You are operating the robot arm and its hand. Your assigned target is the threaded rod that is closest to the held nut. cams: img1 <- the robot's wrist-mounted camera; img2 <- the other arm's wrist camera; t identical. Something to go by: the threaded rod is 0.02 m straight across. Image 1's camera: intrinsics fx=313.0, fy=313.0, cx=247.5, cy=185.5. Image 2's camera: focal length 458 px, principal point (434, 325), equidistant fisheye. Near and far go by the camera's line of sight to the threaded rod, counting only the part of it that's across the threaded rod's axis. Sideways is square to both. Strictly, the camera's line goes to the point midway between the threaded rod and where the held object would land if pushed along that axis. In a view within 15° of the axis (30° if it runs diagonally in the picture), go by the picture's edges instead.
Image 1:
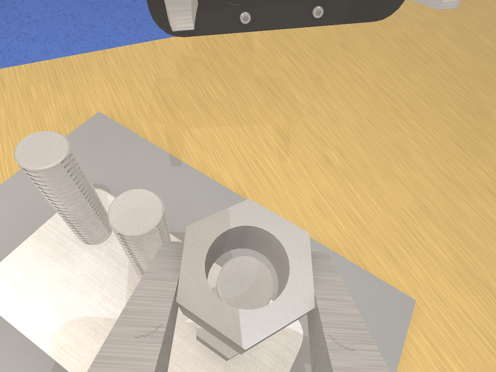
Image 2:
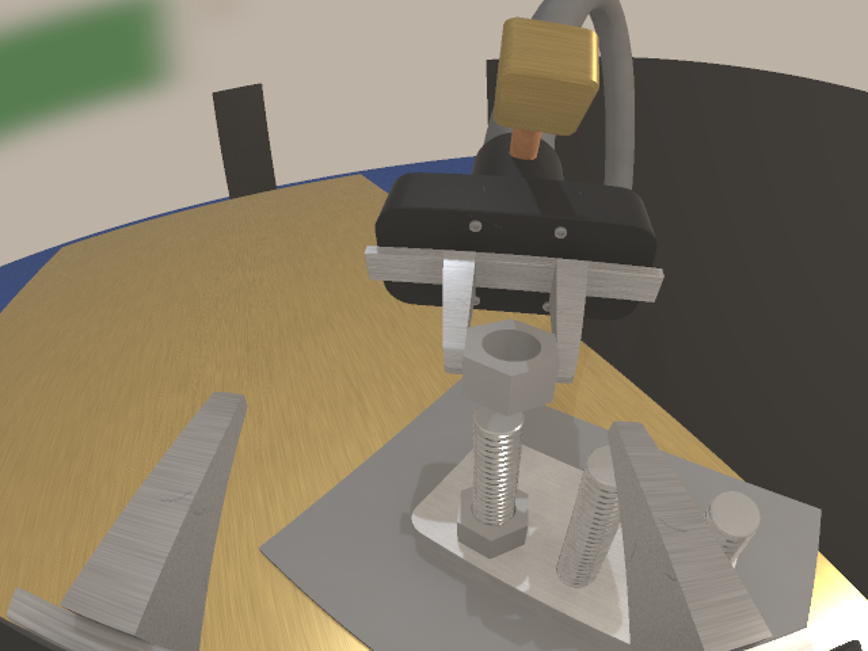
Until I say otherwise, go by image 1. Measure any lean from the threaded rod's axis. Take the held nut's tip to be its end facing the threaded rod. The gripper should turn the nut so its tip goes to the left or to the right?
So the tip goes to the left.
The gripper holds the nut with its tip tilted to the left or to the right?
The tip is tilted to the right.
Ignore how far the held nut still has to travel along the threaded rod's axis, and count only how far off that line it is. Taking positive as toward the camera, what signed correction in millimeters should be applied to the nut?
-4.3 mm
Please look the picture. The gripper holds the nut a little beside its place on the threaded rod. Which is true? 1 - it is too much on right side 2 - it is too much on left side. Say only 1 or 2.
2
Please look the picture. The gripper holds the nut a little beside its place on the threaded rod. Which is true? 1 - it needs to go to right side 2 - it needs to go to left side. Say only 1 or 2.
1
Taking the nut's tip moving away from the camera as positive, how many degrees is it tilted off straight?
2°
